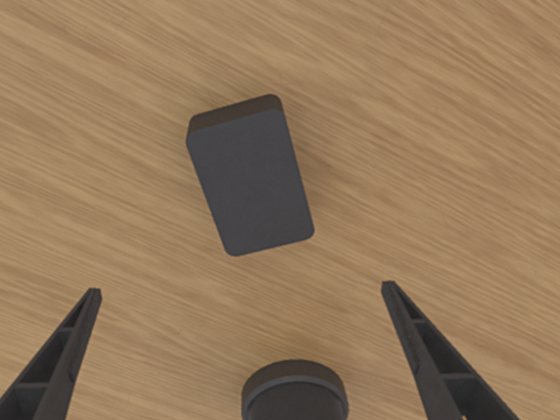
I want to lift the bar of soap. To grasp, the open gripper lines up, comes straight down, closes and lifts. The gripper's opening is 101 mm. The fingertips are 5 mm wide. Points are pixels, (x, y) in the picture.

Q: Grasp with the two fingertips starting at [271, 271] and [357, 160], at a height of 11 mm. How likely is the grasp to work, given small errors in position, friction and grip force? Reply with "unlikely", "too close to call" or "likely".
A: unlikely
